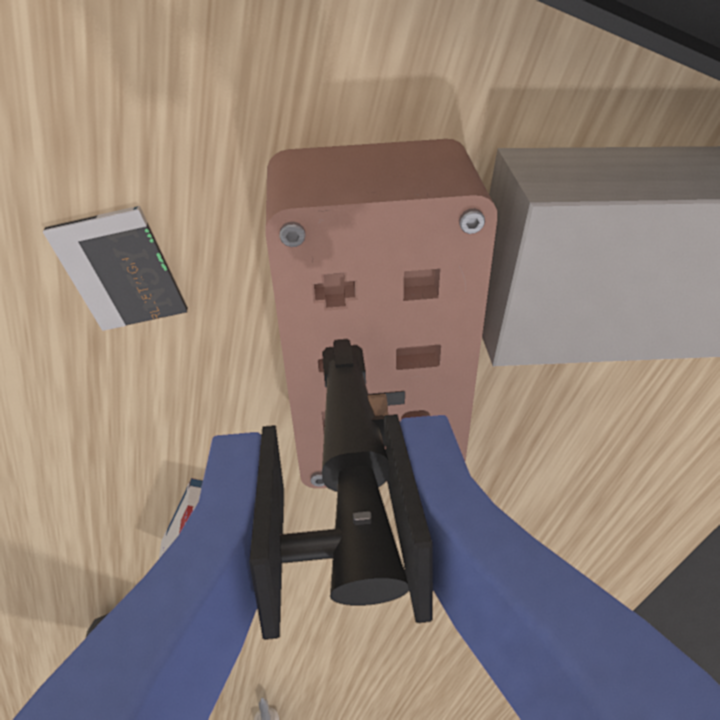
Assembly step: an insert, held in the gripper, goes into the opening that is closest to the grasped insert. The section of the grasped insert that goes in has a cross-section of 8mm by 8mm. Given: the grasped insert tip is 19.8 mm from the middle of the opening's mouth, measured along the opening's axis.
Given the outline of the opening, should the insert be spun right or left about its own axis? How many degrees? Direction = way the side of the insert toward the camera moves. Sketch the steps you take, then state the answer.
Across its leading end, its midline runs from [326, 351] to [357, 349]
Matched to the opening, that would run from [326, 351] to [357, 349]
So it's rolled about 0°
Final answer: 0 degrees
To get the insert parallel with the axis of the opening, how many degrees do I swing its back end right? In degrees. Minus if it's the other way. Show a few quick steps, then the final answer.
Leading end at [341, 350]
50 mm back along its center line: [368, 582]
If it were straight, that would be at [368, 582]
The difference has a component of 0.0 px left
At about 7.08 px/mm, that's 0.0 / 7.08 = 0.0 mm
Its back end leans asin(0.0 / 50) = 0° that way
Final answer: 0
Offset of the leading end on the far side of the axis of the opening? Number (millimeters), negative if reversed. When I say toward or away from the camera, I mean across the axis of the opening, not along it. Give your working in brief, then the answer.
Leading end at [341, 350], opening at [335, 291]
Gap along the axis ≈ 19.8 mm
Pushed straight in, it lands at [335, 291]
Its miss has a component of 0.0 px towards the camera
Scale that way ≈ 3.68 px/mm
Offset = 0.0 / 3.68 = 0.0 mm
Final answer: 0.0
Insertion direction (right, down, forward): [-0.10, -0.66, 0.74]
